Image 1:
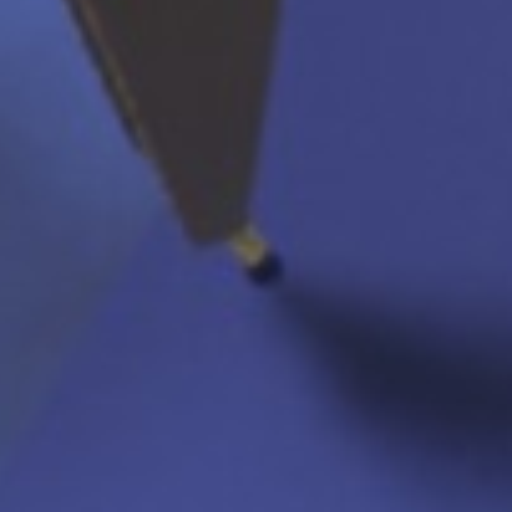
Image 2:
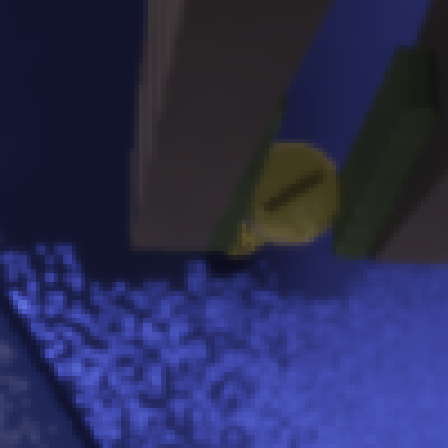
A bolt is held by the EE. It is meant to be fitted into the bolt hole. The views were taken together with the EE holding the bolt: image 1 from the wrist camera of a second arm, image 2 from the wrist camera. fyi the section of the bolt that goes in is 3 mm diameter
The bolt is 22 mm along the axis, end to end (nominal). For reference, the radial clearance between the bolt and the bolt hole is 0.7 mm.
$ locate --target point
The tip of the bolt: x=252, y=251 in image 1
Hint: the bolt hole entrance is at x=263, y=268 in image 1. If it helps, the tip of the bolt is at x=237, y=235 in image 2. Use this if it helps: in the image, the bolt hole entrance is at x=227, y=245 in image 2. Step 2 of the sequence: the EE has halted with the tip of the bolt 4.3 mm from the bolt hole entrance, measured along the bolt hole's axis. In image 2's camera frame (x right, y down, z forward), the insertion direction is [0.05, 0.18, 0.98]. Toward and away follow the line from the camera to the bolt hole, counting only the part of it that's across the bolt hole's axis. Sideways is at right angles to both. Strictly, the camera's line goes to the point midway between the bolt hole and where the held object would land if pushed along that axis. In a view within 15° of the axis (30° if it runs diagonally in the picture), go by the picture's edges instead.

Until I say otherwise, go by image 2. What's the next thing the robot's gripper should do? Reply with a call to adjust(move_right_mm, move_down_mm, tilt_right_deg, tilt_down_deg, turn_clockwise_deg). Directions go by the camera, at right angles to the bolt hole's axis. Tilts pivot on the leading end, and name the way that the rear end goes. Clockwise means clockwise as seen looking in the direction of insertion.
adjust(0.0, 0.2, 0, 0, 0)
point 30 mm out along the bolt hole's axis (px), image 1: x=165, y=142
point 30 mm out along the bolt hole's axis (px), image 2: x=304, y=185
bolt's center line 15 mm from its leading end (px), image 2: x=273, y=206
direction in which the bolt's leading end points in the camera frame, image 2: [0.04, 0.18, 0.98]
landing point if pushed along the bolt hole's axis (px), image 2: x=228, y=242
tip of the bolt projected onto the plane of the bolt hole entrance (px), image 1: x=265, y=267
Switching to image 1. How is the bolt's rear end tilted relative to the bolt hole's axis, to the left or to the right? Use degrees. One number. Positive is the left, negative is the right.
0
